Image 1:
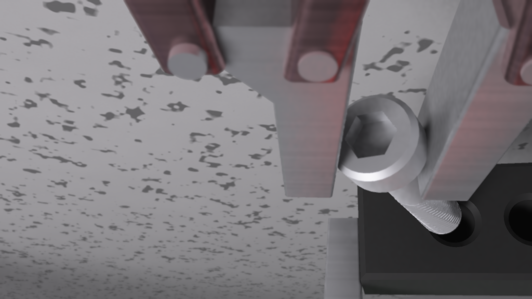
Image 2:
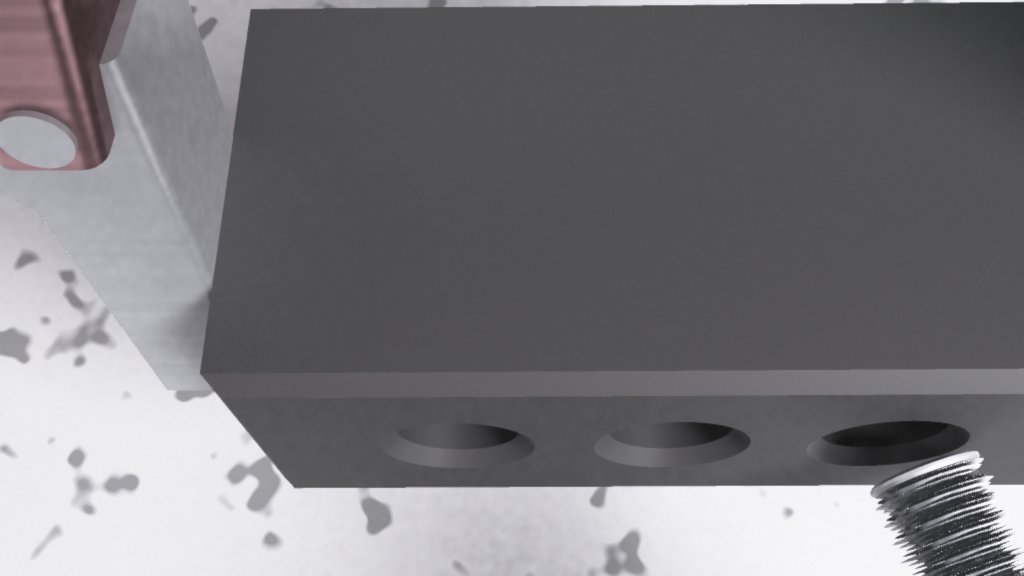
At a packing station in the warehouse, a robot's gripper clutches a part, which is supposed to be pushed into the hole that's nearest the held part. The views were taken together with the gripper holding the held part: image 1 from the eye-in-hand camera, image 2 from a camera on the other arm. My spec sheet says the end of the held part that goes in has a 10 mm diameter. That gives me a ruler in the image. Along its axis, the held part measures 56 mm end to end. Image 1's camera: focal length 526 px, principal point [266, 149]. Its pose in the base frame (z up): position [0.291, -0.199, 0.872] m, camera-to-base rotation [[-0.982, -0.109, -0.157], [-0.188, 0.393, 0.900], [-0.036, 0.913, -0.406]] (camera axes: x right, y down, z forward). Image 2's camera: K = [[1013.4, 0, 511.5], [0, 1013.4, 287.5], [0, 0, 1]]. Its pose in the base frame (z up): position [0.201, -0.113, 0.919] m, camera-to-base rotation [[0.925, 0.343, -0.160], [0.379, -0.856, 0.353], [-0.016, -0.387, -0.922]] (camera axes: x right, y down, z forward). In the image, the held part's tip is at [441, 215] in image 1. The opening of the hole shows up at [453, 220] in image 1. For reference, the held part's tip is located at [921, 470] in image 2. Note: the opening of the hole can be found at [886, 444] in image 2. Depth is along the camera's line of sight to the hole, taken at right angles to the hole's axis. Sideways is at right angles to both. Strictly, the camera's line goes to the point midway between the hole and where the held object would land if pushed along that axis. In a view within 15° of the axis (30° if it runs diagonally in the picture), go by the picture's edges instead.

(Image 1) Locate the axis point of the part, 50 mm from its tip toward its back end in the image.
[380, 146]
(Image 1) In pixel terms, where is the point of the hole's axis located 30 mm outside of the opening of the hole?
[471, 185]
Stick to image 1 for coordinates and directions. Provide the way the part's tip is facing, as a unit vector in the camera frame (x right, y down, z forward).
[0.48, 0.34, 0.81]
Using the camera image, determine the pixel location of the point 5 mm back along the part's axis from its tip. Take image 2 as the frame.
[949, 526]
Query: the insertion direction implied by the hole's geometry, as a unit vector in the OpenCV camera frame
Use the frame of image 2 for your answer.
[0.00, -0.90, 0.43]
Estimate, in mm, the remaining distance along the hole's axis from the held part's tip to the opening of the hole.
2 mm
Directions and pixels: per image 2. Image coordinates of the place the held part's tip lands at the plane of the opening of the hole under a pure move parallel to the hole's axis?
[917, 447]
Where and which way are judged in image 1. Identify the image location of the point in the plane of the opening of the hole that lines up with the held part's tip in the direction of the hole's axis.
[440, 217]
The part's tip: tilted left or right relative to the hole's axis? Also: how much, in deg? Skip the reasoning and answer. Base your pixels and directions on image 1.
right, 15 deg
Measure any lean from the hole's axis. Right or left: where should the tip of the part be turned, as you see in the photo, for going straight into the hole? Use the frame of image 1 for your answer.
left
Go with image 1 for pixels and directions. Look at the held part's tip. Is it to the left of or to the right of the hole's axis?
left
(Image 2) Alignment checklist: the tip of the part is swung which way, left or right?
left
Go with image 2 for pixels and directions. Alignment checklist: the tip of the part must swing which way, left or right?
right
